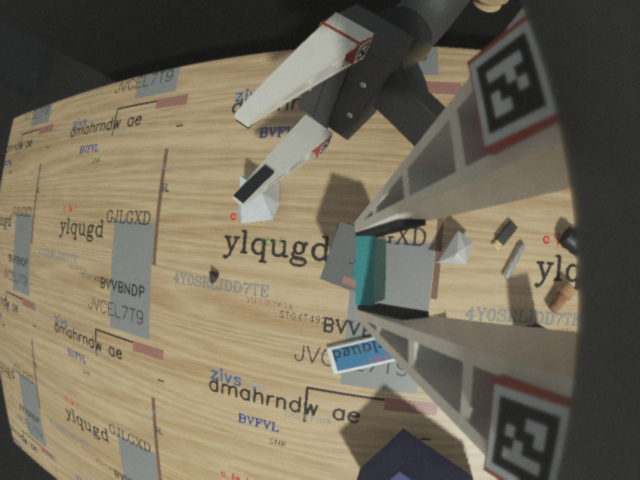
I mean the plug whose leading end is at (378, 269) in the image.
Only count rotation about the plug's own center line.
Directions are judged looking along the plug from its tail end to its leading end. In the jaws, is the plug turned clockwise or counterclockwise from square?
clockwise
